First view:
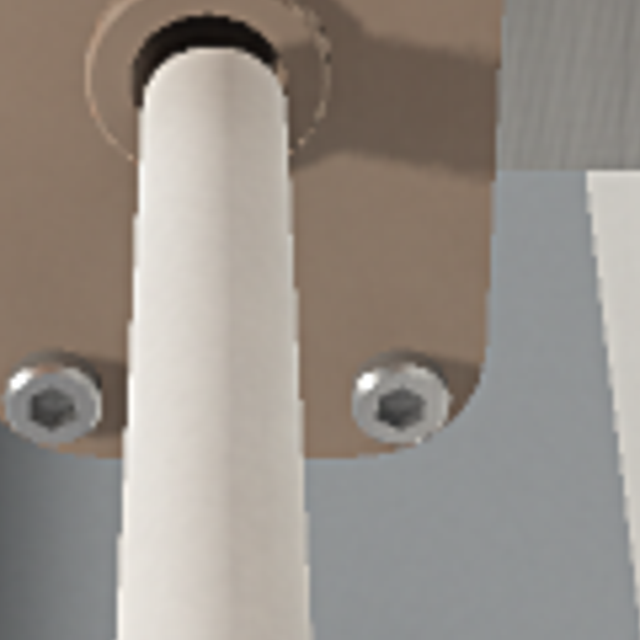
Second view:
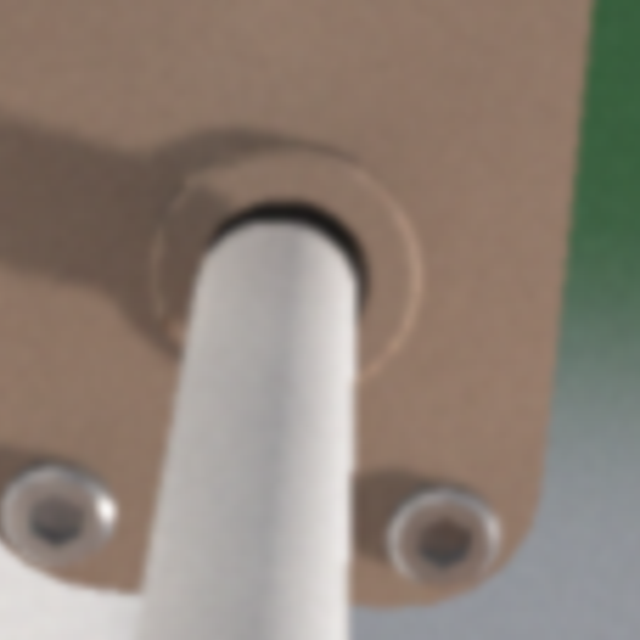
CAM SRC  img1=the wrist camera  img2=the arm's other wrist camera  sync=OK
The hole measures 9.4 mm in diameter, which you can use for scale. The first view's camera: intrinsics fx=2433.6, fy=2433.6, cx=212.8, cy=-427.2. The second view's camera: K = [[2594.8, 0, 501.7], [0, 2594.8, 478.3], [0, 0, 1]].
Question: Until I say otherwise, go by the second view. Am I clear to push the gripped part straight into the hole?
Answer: Yes. It's lined up and straight, so guide it straight in.
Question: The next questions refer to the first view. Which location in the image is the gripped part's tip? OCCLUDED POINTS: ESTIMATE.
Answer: [214, 108]
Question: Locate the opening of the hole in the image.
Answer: [207, 82]
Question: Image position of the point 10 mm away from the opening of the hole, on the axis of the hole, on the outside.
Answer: [207, 179]
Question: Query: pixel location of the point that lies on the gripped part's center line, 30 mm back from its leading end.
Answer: [213, 461]
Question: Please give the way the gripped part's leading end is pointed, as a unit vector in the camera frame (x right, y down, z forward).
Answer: [0.00, -0.35, 0.94]
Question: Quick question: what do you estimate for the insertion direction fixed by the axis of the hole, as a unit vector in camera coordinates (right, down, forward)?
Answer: [0.00, -0.35, 0.94]
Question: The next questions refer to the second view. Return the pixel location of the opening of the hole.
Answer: [285, 279]
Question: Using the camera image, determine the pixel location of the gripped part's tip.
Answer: [276, 297]
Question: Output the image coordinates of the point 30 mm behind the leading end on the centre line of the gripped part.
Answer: [249, 552]
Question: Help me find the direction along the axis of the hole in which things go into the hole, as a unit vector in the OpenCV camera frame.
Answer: [-0.04, -0.43, 0.90]
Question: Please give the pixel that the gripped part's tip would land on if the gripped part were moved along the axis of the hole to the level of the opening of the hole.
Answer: [278, 278]
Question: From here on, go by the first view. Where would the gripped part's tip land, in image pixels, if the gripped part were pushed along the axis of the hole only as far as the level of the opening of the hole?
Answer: [214, 82]
